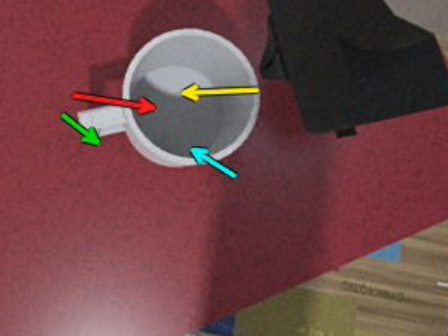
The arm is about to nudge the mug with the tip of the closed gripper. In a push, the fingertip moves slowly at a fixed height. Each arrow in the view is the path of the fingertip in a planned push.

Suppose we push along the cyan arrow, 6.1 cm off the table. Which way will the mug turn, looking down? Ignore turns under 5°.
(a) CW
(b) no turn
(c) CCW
a
